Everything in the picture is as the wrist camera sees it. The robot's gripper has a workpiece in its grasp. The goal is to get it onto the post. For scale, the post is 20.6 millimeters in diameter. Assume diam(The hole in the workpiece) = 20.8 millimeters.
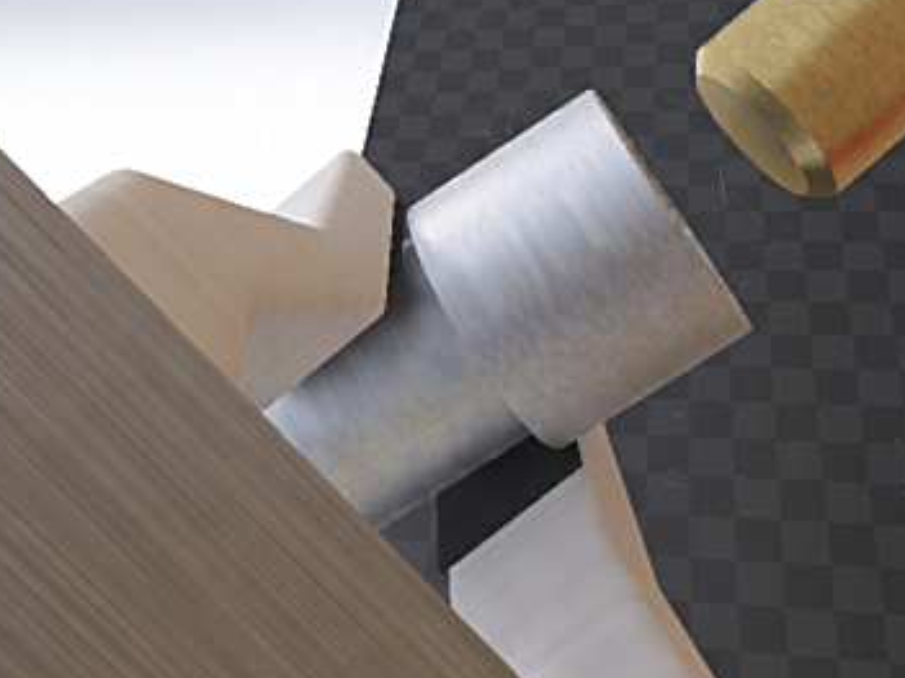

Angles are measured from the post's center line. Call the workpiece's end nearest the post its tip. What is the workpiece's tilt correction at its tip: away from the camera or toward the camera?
The tip needs 10° away from the camera.
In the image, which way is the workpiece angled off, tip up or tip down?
Tip down
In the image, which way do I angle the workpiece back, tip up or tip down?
Tip up
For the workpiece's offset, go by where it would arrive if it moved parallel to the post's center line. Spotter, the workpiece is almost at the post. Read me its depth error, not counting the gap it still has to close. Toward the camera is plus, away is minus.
+6.3 mm
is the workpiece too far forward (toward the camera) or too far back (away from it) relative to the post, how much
too far forward, 6.3 mm
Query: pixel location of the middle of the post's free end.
[750, 134]
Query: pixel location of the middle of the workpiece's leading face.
[671, 205]
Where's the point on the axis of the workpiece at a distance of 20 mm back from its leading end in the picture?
[504, 312]
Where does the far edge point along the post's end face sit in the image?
[737, 146]
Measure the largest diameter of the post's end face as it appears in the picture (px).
160 px
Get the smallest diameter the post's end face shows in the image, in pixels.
37 px
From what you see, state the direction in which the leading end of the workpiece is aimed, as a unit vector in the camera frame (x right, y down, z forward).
[0.82, -0.55, -0.12]
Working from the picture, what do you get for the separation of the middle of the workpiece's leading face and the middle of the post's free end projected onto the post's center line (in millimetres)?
12.3 mm
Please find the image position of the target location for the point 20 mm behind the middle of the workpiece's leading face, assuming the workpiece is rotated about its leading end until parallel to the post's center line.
[518, 336]
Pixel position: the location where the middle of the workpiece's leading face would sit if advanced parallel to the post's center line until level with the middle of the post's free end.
[763, 126]
